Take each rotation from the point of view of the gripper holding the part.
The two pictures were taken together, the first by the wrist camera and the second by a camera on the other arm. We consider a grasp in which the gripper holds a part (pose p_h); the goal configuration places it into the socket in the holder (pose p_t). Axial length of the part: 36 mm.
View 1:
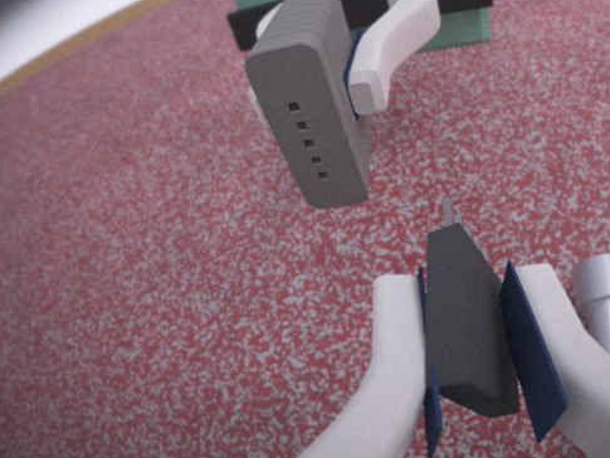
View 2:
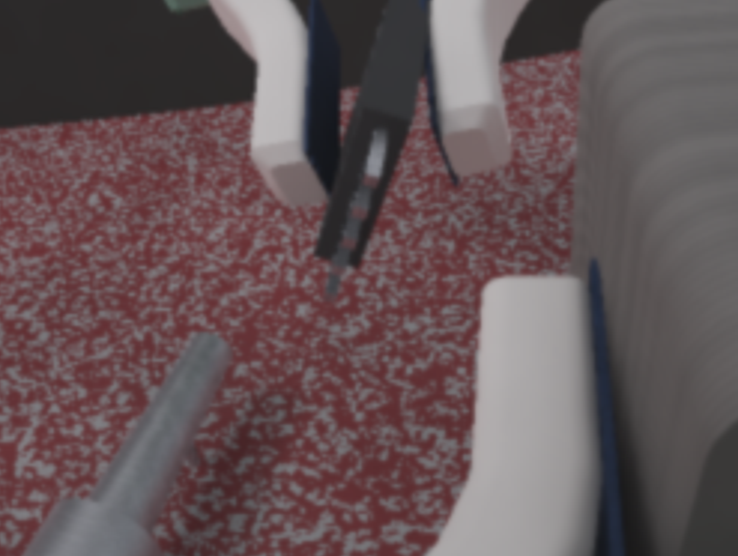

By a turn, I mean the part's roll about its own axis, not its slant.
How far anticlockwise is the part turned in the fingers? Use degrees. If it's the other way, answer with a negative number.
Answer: +31
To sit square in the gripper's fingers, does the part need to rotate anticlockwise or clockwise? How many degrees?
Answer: Clockwise, 31°
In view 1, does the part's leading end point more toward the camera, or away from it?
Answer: Away
